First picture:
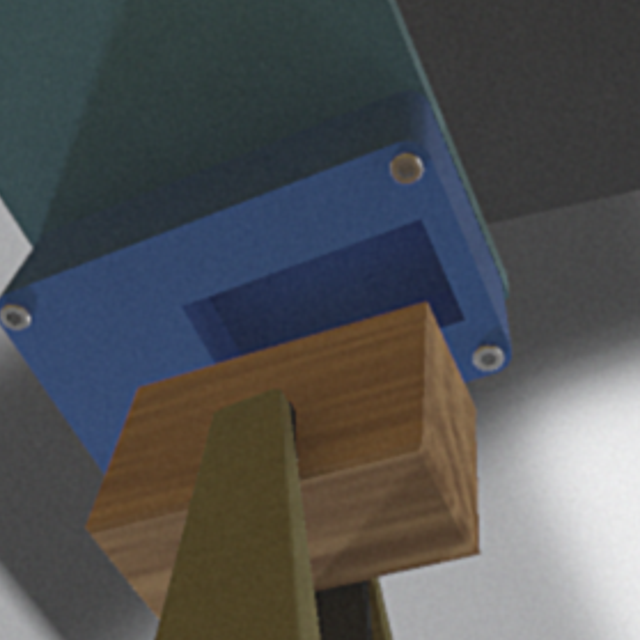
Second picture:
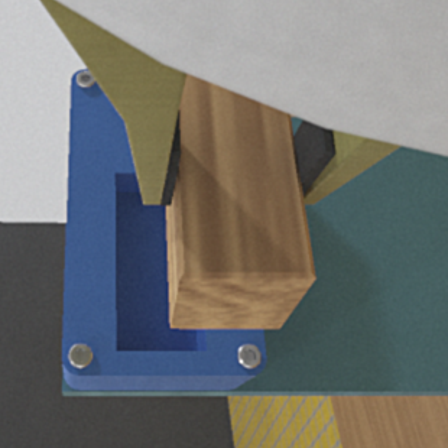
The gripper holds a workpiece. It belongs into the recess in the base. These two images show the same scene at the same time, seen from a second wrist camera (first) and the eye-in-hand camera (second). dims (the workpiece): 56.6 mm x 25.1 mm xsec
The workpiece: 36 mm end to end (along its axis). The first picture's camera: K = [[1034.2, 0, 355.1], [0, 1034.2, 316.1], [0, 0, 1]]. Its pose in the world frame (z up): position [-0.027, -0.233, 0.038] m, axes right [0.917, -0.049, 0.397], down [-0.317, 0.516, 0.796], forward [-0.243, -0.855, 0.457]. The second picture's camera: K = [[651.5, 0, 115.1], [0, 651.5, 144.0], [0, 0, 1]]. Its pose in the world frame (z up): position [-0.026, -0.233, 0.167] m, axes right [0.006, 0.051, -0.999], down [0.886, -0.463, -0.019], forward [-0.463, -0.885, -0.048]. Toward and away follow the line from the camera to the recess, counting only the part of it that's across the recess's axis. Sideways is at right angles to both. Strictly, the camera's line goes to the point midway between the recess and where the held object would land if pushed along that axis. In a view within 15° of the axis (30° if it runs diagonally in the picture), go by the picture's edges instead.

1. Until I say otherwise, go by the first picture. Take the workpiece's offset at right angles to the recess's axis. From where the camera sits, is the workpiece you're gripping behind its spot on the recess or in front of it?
In front
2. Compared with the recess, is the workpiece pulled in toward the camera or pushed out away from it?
Pulled in
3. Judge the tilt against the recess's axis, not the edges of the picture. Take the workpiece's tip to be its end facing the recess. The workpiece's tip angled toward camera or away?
toward
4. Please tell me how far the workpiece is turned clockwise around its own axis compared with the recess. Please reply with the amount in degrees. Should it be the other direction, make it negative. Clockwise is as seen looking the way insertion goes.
1
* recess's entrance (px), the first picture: (322, 313)
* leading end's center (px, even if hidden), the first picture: (305, 394)
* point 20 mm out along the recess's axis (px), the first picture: (315, 362)
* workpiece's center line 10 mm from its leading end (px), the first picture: (299, 431)
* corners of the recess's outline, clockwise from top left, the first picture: (181, 306), (421, 218), (465, 320), (235, 397)
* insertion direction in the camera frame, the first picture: [0.05, -0.52, 0.86]
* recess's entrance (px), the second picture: (158, 256)
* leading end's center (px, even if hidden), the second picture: (215, 217)
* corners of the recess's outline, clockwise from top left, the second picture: (115, 172), (194, 173), (206, 351), (116, 351)
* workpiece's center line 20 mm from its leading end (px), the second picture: (225, 181)
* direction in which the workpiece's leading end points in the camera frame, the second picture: [0.02, 0.51, 0.86]
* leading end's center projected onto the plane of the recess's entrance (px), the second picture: (188, 271)
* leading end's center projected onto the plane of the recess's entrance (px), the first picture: (324, 272)
